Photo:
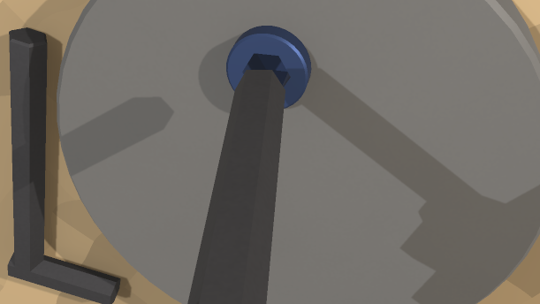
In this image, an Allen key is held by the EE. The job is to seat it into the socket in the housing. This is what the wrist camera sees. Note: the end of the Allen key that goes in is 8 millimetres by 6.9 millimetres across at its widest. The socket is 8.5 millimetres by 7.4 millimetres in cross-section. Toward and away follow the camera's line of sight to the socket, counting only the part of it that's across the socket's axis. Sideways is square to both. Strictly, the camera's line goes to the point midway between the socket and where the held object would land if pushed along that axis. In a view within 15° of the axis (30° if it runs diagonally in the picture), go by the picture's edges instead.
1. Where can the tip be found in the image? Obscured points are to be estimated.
(260, 88)
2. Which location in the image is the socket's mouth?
(266, 74)
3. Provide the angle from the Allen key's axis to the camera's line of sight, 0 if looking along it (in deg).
28 degrees
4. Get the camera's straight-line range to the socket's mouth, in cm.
11.5 cm
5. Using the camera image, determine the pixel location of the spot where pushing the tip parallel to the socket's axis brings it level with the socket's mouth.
(273, 62)
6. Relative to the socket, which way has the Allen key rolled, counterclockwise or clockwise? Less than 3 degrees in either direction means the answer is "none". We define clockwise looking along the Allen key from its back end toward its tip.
none
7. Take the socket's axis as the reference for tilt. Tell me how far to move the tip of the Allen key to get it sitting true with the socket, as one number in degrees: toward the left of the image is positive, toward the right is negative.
-8°
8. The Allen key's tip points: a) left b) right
a
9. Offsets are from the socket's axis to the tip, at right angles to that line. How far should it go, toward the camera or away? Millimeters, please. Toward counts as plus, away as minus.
-3 mm
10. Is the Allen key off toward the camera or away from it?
toward
